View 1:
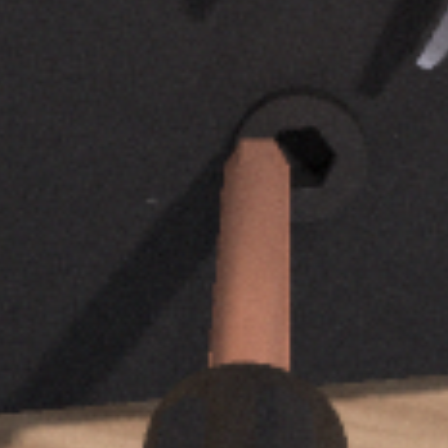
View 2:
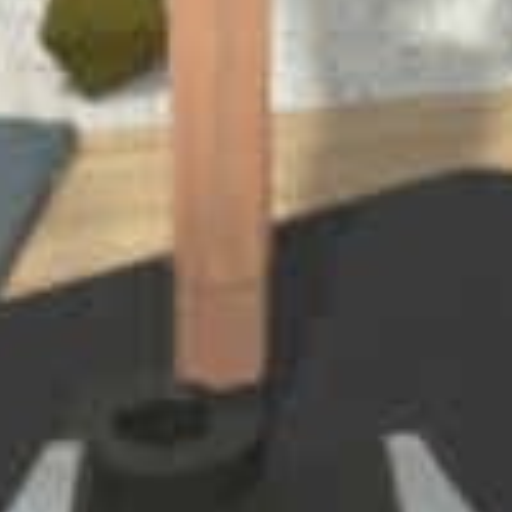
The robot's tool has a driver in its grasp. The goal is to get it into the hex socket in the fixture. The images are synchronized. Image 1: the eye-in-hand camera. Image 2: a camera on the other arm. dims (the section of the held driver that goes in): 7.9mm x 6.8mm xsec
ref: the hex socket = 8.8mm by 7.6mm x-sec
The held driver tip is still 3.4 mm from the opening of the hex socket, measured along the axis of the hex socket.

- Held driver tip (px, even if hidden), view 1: [257, 165]
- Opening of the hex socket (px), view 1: [299, 160]
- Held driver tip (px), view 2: [221, 370]
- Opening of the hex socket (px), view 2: [163, 418]
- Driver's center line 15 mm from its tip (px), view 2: [220, 205]
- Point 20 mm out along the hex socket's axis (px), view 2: [159, 198]
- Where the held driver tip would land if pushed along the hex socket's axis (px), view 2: [221, 405]
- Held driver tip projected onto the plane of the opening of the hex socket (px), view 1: [257, 157]
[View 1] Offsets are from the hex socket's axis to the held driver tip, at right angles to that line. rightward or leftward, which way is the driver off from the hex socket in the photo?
leftward
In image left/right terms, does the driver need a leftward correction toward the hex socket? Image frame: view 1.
No
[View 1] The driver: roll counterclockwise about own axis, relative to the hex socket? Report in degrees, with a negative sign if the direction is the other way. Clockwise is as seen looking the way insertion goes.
-7
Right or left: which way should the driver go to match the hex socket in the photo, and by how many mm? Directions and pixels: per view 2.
Left, 5 mm
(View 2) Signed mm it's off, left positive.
-5 mm
